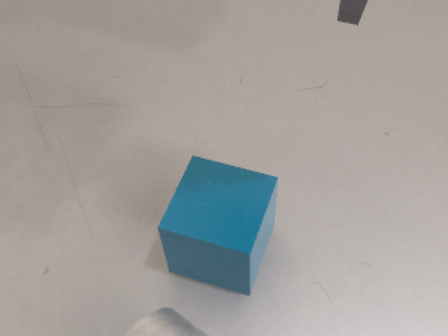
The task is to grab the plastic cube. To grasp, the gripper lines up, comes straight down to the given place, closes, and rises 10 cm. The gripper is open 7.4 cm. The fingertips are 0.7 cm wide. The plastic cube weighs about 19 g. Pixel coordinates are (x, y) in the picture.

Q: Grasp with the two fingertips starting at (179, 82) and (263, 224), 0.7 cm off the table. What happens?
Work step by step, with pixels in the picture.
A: Way in: a finger hits the plastic cube at (259, 202).
Answer: A finger hits the plastic cube on the way in.
